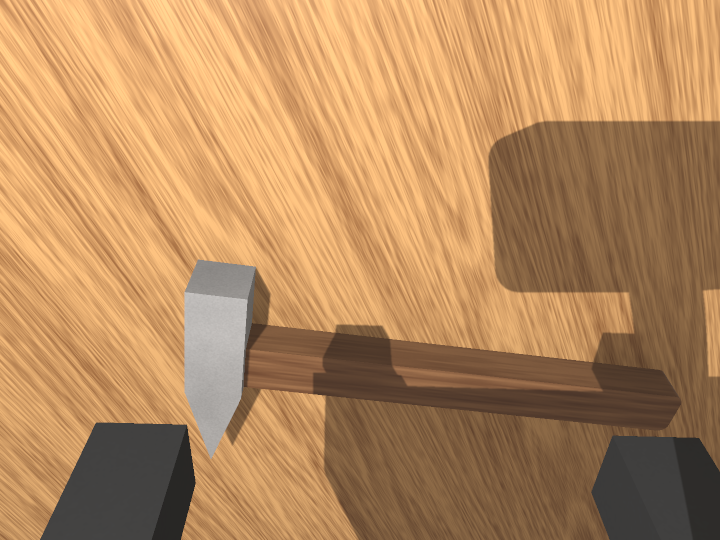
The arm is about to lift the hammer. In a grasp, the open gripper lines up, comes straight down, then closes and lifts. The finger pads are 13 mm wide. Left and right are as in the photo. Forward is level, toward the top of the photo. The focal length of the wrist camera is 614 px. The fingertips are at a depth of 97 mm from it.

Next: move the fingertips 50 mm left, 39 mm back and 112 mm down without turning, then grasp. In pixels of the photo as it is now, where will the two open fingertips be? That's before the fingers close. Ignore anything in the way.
[134, 276] and [323, 282]

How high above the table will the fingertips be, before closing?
10 mm

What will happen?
It's held firmly, and lifts cleanly.

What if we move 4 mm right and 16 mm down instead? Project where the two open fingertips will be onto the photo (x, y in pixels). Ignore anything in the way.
[234, 381] and [592, 391]

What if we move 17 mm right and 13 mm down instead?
[304, 393] and [669, 403]

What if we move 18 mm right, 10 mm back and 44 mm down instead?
[320, 332] and [604, 341]
